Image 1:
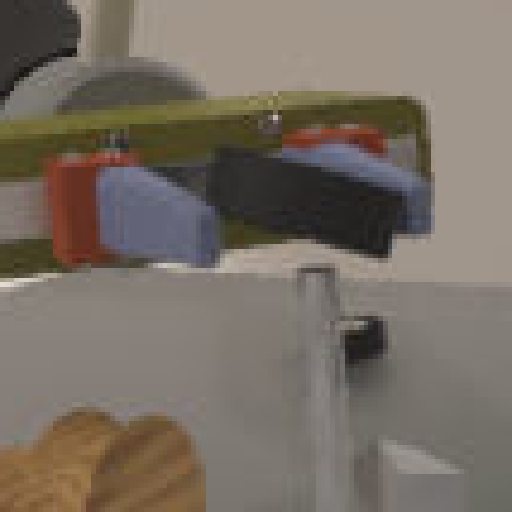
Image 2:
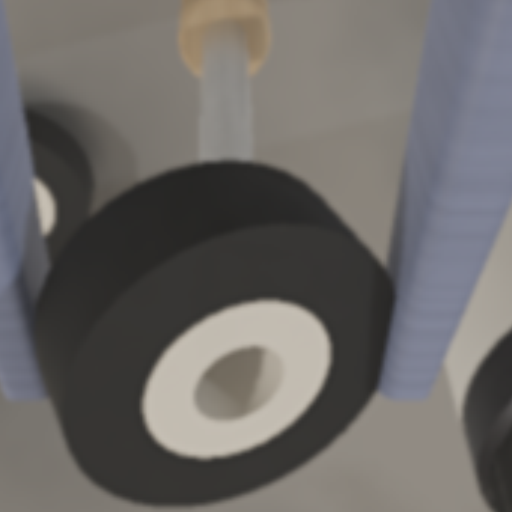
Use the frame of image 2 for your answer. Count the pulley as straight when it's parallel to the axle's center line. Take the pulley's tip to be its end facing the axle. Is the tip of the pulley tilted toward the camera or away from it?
away
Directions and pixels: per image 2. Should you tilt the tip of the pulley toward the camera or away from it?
toward
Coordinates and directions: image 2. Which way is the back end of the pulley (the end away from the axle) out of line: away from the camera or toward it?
Toward it
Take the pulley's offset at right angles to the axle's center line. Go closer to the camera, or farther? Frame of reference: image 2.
Farther.
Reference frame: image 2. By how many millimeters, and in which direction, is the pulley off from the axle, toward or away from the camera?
0.8 mm toward the camera
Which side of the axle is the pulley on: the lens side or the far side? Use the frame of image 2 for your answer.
the lens side
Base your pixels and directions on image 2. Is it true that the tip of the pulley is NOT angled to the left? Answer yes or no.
no
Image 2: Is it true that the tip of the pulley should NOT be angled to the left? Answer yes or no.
yes
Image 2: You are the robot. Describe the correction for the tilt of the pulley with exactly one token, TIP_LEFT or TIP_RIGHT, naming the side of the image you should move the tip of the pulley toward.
TIP_RIGHT
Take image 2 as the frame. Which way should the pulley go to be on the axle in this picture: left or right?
right
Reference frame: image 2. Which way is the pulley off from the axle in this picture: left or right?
left
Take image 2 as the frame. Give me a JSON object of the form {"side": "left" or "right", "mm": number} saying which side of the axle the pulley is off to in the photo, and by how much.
{"side": "left", "mm": 3.5}
